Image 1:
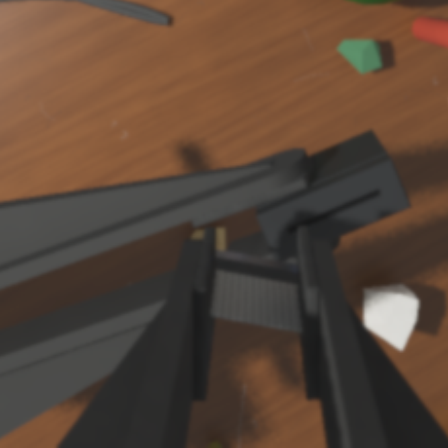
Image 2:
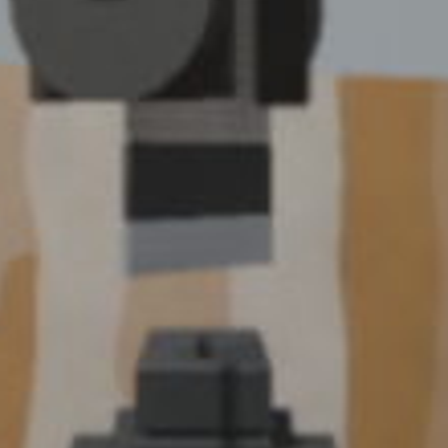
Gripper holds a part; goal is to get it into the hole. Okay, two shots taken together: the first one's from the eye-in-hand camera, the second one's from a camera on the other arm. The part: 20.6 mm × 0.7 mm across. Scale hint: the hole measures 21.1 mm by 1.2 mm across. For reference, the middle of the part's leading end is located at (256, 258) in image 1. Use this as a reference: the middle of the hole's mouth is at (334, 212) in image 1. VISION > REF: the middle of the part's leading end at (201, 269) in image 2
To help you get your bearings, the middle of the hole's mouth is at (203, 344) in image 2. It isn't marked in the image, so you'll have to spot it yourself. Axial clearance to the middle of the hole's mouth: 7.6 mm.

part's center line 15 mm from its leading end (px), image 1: (256, 289)
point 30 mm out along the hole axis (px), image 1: (350, 267)
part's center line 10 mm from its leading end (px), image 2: (201, 142)
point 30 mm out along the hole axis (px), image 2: (203, 8)
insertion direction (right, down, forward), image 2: [0.00, 0.98, -0.19]
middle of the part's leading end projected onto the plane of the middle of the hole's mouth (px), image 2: (201, 368)
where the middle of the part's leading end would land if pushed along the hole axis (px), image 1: (256, 244)

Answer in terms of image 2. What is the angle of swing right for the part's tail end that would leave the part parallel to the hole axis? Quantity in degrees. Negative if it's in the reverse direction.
0

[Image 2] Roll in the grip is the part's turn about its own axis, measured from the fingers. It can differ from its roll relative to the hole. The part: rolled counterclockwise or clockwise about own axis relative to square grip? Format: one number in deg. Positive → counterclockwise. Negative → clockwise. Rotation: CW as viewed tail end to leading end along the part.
-11

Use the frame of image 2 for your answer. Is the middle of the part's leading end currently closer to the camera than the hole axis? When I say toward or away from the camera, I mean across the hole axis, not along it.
yes

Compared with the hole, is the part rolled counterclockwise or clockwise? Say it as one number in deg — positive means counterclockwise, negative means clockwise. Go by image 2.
-34

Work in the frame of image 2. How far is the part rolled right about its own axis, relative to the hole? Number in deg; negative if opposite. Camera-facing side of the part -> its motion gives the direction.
-34

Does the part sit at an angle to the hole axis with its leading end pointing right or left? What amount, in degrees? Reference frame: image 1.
0 deg

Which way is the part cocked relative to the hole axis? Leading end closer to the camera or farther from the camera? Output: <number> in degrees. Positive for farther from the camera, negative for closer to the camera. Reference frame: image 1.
0

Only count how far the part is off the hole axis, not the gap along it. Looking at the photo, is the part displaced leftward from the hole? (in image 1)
Yes

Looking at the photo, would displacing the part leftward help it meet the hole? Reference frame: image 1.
No
